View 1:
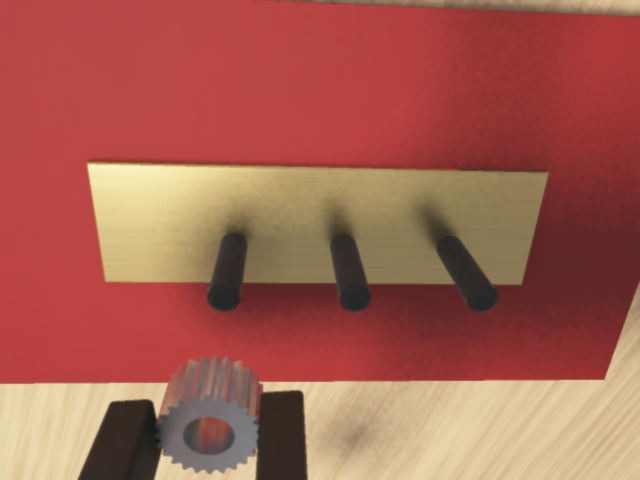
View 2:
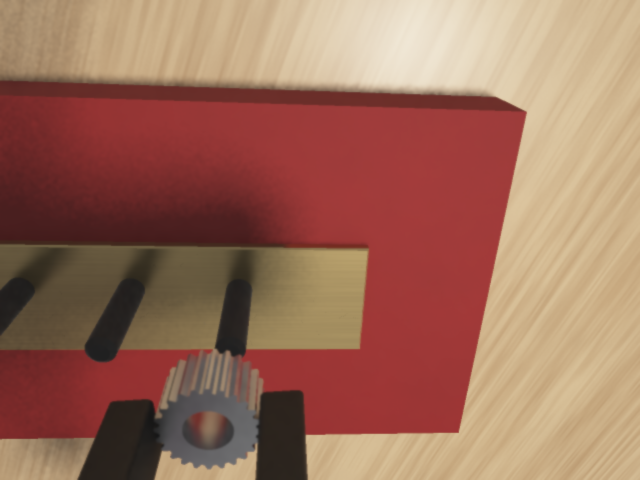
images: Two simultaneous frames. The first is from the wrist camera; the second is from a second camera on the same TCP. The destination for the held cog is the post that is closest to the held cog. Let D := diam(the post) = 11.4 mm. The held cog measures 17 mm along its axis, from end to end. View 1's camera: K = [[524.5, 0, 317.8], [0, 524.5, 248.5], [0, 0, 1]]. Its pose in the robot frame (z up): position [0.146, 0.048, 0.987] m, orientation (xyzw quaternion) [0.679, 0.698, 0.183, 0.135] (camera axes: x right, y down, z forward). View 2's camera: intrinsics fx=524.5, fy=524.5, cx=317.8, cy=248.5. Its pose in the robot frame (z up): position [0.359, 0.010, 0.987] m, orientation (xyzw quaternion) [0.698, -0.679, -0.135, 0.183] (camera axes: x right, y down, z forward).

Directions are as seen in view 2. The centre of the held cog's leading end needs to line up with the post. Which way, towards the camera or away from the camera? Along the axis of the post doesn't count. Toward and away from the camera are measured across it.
away
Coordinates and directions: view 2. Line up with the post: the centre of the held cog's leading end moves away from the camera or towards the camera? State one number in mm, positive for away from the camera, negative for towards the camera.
12
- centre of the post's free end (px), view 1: x=223, y=301
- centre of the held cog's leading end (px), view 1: x=216, y=393
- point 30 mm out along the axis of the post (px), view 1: x=212, y=356
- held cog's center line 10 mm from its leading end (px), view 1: x=211, y=418
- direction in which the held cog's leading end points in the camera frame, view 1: [-0.06, -0.44, 0.90]
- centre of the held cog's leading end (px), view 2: x=215, y=388
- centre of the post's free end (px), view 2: x=229, y=353
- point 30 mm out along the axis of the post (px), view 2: x=220, y=413
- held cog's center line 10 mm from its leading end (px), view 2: x=211, y=413
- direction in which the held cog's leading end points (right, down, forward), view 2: [-0.06, -0.44, 0.90]
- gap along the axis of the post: 33 mm
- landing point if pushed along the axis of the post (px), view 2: x=226, y=325
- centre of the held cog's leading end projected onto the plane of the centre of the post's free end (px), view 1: x=226, y=330
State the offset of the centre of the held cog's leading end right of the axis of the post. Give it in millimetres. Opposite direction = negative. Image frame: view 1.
3
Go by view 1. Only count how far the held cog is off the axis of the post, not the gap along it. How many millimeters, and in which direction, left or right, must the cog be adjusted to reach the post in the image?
3 mm, left
